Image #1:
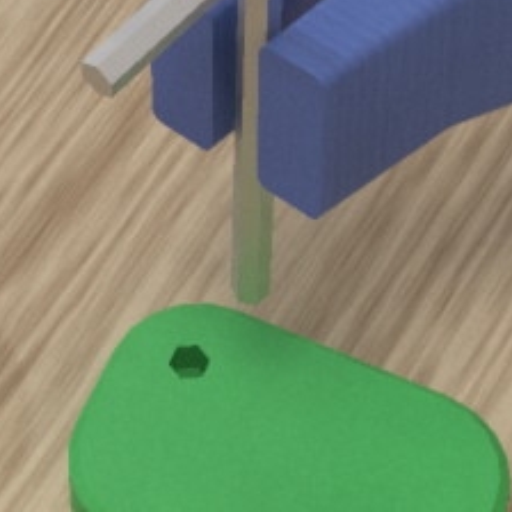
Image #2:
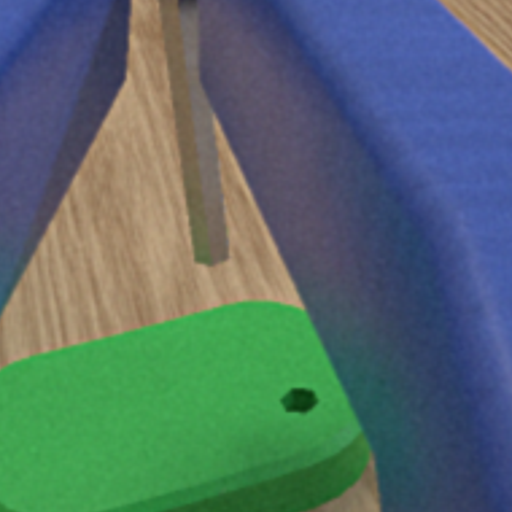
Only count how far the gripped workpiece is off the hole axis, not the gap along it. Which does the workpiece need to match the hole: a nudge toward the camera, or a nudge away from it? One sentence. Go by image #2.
It needs a nudge away from the camera.

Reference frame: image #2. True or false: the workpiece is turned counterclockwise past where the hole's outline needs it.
False

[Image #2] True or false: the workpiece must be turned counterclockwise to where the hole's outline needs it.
True

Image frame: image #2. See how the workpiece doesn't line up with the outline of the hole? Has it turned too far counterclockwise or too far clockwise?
clockwise

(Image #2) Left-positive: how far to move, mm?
-9 mm
